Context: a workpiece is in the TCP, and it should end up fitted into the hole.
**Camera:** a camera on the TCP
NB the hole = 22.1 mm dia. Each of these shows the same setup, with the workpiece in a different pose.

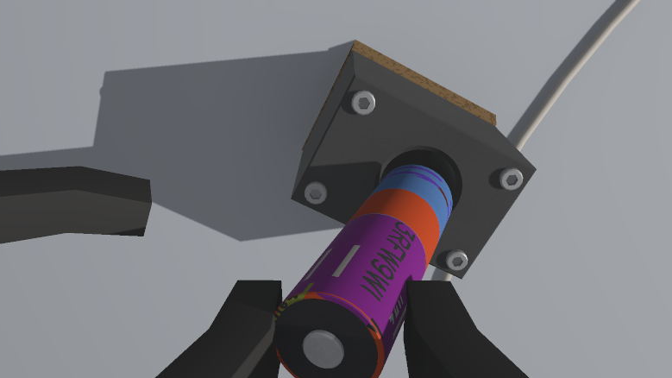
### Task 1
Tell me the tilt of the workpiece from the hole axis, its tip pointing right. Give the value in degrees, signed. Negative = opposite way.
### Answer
18.1
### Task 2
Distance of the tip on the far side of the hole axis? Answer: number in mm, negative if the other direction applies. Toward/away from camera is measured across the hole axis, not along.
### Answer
0.8

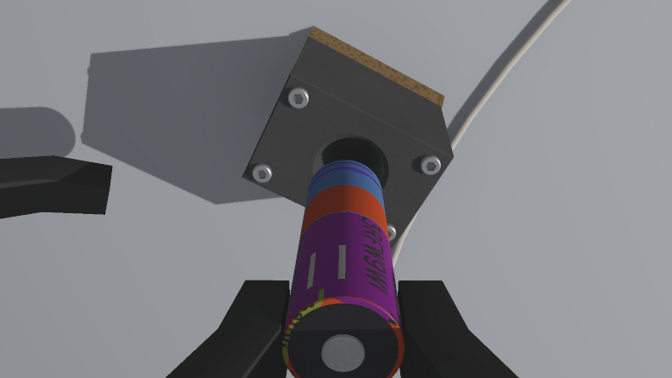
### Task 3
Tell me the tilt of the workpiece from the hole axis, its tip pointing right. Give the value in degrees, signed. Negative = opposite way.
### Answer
-2.8
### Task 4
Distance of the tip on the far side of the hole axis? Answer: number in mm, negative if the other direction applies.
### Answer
-5.3

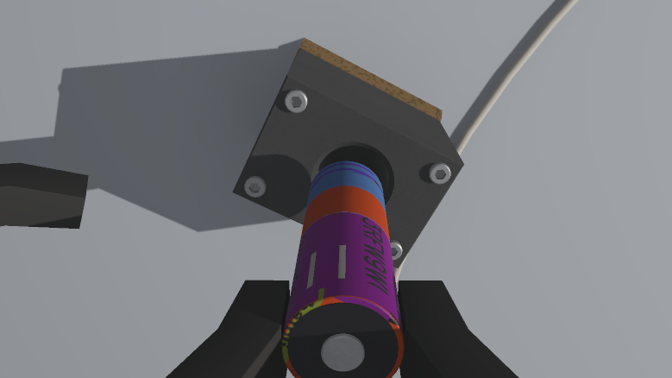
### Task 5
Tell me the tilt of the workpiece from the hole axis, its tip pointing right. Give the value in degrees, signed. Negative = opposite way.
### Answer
0.3
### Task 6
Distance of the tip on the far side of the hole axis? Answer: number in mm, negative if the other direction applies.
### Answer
-0.3

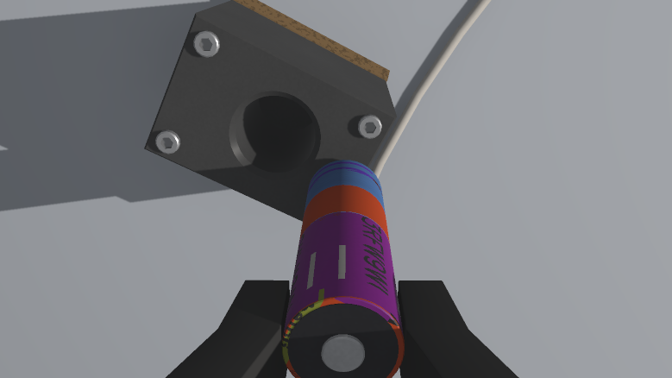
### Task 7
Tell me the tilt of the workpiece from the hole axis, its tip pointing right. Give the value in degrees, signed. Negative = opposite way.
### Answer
0.0
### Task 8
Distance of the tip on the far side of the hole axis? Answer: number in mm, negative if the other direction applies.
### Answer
12.1

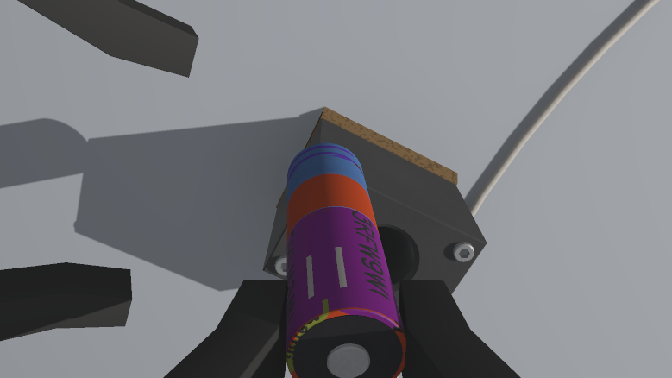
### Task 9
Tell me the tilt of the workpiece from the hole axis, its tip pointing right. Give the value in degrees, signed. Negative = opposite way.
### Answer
-3.6
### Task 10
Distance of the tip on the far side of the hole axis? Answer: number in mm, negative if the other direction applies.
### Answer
-31.5

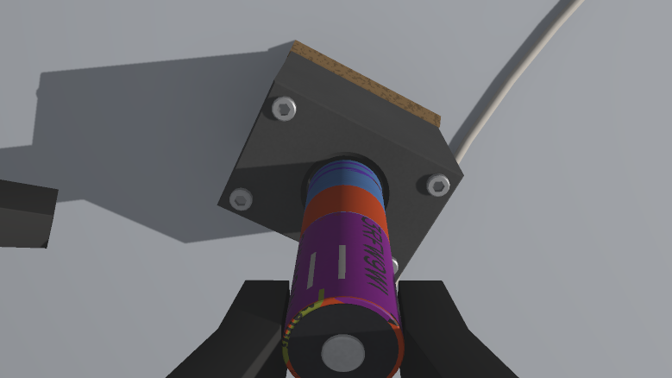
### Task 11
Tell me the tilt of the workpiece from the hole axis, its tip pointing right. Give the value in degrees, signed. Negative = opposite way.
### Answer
0.0
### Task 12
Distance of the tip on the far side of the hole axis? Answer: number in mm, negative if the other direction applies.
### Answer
0.0

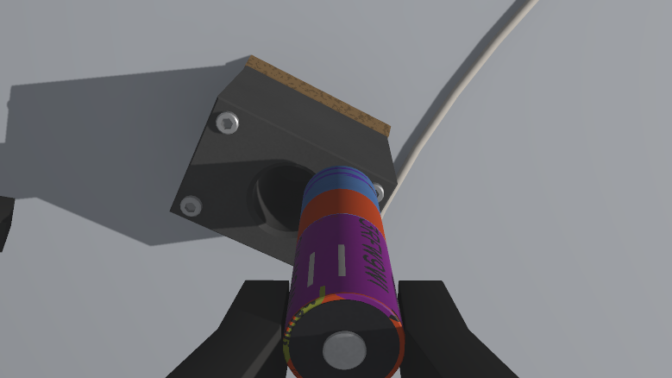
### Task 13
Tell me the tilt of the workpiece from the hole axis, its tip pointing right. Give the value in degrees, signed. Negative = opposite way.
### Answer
-1.0
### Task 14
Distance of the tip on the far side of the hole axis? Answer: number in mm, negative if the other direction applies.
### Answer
-7.2
